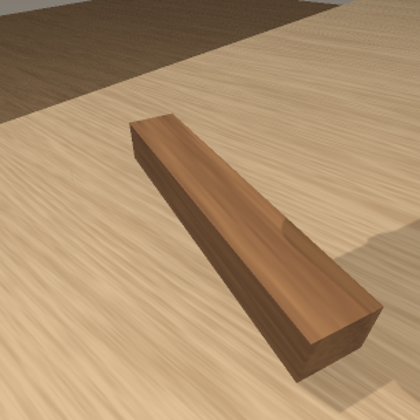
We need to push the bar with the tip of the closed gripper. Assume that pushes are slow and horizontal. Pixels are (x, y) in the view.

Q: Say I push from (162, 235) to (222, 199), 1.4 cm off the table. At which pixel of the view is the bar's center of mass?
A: (215, 205)

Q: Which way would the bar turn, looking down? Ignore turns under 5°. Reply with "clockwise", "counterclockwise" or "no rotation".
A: no rotation
